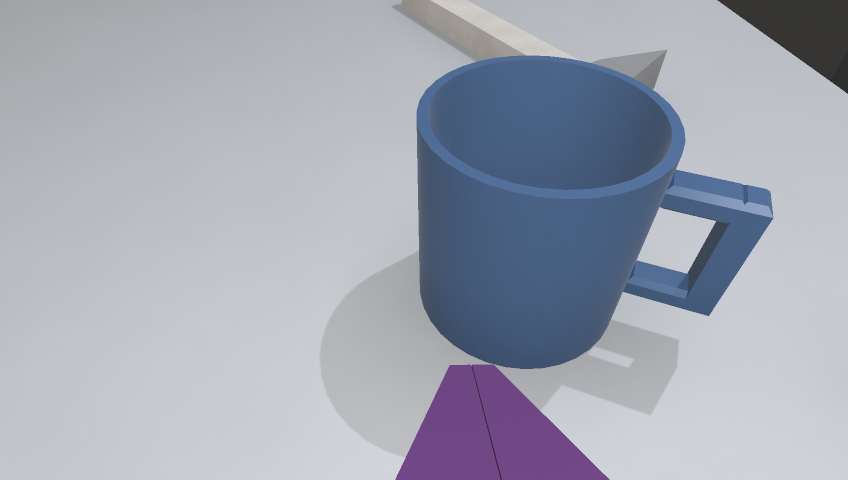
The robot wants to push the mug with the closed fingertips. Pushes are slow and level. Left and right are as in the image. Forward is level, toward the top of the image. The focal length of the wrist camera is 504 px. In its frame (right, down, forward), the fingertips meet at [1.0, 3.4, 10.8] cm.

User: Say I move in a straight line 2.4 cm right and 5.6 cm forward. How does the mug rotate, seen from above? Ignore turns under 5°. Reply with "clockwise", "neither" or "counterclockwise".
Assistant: neither

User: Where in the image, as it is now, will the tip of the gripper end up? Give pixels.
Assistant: [540, 218]

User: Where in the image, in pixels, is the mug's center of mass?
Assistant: [541, 229]
